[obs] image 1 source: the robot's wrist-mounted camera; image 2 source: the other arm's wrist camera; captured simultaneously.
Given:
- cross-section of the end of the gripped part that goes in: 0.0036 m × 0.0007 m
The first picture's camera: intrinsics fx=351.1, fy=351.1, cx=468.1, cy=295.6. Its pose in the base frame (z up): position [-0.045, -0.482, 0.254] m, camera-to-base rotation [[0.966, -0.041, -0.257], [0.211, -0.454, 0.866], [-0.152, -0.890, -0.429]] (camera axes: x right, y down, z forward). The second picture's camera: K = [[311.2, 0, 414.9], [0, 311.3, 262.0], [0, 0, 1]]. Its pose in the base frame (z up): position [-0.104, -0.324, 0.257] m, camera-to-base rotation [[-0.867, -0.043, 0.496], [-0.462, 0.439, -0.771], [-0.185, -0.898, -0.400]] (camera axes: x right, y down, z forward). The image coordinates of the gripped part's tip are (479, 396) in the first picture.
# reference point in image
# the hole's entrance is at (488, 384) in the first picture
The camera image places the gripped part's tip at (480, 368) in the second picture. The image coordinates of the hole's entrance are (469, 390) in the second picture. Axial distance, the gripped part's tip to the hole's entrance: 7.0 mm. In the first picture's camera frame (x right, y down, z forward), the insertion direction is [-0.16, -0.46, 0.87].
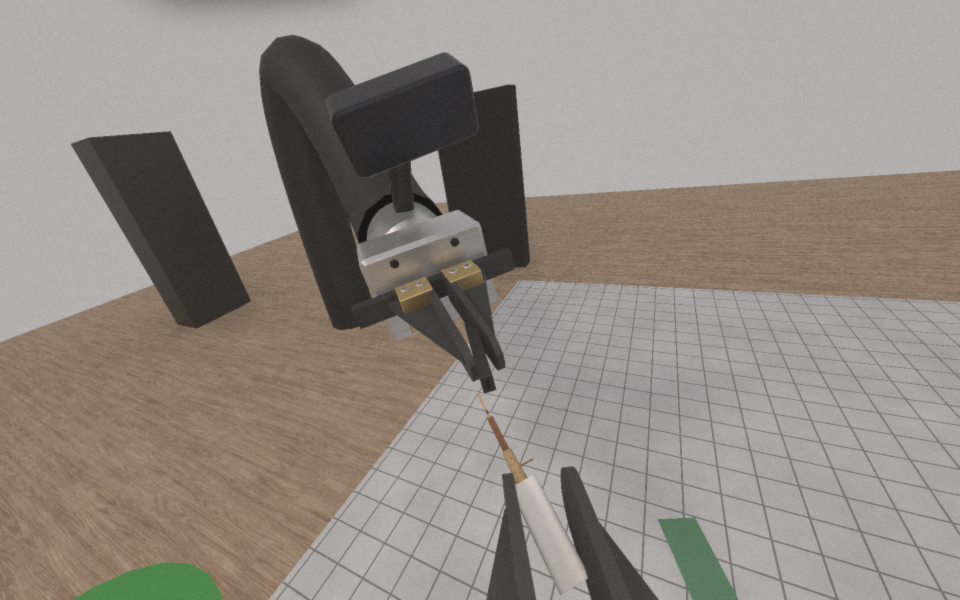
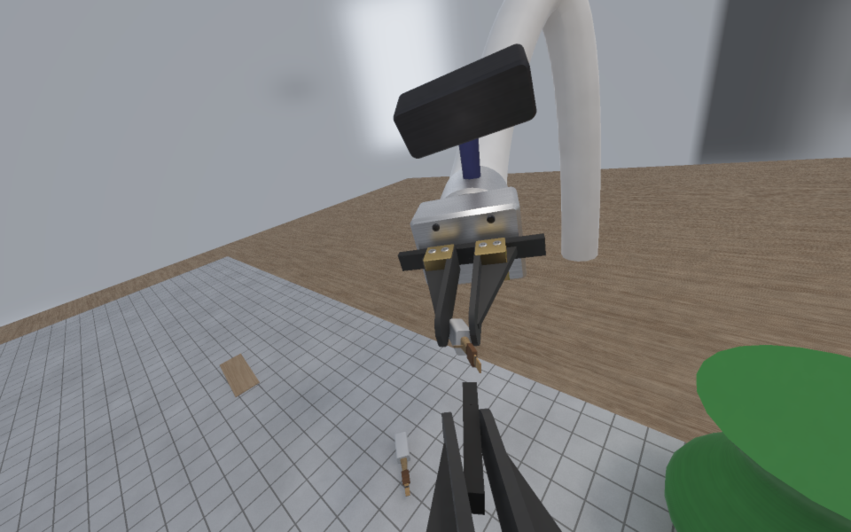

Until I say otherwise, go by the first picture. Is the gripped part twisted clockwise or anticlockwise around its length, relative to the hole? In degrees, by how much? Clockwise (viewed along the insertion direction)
Can't tell exactly from this view: somewhere between 15 degrees clockwise and 13 degrees anticlockwise. I'd look again from closer, or from another side.

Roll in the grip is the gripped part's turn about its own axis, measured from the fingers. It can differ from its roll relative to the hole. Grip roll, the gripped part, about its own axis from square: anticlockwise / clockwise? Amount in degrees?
Can't tell exactly from this view: somewhere between 3 degrees anticlockwise and 30 degrees anticlockwise. A closer look or another angle would help.

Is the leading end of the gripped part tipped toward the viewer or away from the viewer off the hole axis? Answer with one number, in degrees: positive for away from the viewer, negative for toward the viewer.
-19

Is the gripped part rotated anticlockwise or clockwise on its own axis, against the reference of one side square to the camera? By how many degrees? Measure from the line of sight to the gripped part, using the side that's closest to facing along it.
Hard to tell from this view: probably between 27 degrees clockwise and 3 degrees anticlockwise. I'd look again from closer, or from another side.

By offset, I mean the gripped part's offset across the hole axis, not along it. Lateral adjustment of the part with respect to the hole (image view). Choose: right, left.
Right

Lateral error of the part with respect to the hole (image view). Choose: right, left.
Left

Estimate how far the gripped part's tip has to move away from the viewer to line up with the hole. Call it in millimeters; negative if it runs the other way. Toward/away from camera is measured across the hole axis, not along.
2.9

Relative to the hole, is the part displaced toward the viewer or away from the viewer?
Toward the viewer

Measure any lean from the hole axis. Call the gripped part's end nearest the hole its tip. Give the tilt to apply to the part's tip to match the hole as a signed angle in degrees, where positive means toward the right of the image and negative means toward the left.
+11°

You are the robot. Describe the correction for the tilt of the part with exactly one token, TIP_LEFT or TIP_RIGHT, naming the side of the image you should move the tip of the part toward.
TIP_RIGHT
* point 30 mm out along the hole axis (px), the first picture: (512, 462)
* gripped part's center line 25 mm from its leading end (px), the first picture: (518, 473)
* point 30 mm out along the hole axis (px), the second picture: (467, 336)
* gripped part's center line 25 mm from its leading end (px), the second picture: (466, 345)
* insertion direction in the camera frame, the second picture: [-0.13, 0.37, -0.92]
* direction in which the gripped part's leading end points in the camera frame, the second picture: [0.03, 0.05, -1.00]
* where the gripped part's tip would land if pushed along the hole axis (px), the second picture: (481, 383)
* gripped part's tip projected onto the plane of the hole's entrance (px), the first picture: (475, 381)
